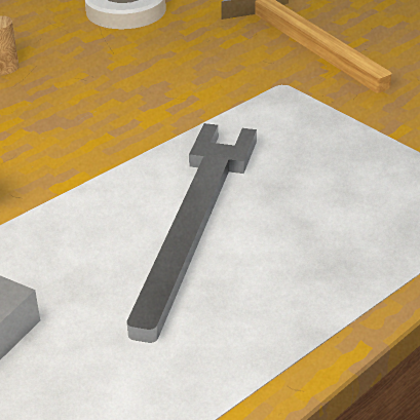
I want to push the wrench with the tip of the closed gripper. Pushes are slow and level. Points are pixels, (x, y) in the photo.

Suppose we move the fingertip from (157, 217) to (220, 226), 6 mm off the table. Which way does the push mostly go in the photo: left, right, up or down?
right

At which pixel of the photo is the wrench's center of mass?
(194, 211)

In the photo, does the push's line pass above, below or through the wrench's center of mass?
Below it

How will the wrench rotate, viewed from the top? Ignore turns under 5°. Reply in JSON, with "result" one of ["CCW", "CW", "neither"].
{"result": "CCW"}
